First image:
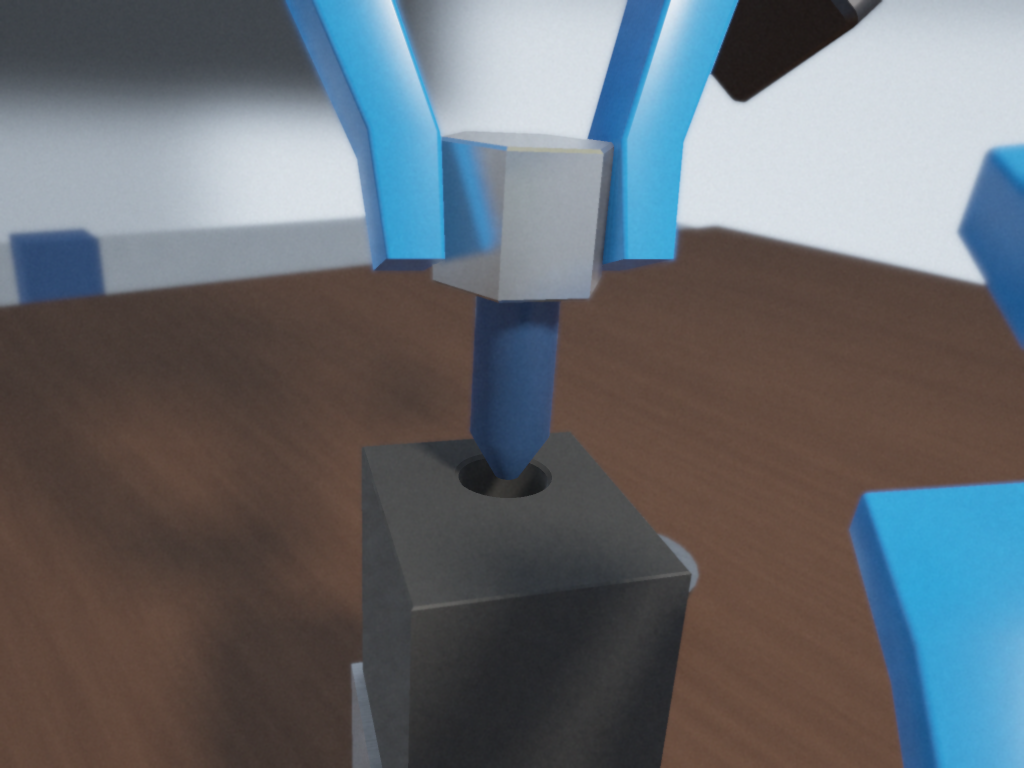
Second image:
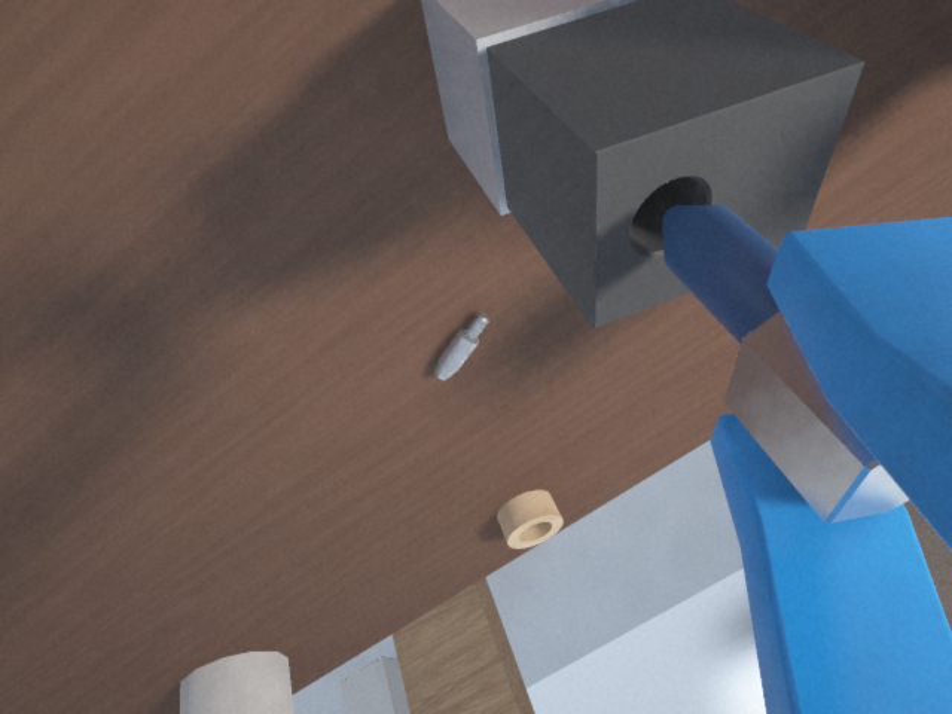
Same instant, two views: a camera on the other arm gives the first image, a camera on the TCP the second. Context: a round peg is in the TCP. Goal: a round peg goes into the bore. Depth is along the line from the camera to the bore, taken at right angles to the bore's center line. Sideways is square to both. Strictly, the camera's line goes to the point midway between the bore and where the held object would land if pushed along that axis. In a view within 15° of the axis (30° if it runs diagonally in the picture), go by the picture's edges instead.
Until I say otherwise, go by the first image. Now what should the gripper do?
It's lined up and straight, so guide it straight in.
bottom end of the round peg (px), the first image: (506, 474)
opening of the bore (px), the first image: (503, 474)
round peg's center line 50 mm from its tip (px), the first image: (527, 159)
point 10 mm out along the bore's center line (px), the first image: (507, 418)
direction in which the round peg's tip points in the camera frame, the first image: [-0.06, 0.93, 0.36]
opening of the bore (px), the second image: (670, 218)
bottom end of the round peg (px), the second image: (673, 215)
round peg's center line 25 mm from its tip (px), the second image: (769, 306)
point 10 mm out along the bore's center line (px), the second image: (704, 250)
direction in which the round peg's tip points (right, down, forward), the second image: [-0.33, -0.68, 0.65]
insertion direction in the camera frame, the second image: [-0.33, -0.68, 0.65]
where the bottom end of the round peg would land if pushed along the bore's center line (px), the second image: (672, 215)
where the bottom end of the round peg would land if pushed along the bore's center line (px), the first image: (506, 474)
